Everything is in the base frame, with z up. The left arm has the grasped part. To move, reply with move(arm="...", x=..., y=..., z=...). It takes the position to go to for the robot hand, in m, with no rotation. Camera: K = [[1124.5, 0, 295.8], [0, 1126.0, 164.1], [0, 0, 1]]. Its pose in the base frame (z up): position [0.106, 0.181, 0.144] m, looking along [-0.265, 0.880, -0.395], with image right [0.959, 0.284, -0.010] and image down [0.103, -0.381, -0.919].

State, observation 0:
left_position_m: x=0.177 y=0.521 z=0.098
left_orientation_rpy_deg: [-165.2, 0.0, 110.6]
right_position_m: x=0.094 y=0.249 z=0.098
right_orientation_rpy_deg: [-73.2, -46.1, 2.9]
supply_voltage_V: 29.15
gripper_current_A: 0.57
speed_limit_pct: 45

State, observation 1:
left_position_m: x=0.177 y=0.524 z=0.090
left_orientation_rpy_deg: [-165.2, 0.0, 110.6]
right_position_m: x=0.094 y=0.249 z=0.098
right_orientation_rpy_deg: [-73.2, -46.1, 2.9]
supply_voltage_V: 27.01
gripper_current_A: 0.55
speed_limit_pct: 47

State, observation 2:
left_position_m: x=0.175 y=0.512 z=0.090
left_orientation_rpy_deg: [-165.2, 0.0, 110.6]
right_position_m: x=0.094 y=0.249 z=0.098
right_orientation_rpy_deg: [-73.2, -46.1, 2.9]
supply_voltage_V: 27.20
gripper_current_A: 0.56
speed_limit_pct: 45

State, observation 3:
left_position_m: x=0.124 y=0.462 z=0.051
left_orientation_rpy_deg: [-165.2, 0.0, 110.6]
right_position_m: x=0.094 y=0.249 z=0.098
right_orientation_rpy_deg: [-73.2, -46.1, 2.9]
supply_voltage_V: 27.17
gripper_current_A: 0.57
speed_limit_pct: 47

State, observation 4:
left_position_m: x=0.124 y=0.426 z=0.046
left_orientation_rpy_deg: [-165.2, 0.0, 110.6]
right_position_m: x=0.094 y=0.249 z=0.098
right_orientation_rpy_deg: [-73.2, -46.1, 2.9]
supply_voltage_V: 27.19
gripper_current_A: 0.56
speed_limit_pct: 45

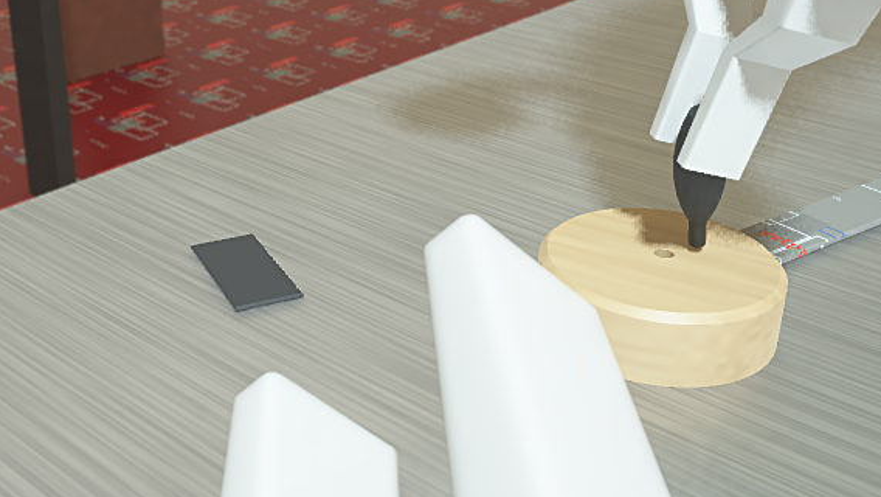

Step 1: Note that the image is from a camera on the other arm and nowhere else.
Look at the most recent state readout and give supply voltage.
27.19 V
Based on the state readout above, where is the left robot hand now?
x=0.124 y=0.426 z=0.046
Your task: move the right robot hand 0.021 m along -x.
move(arm="right", x=0.073, y=0.249, z=0.098)
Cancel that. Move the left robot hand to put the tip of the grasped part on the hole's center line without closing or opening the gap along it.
move(arm="left", x=0.117, y=0.423, z=0.046)
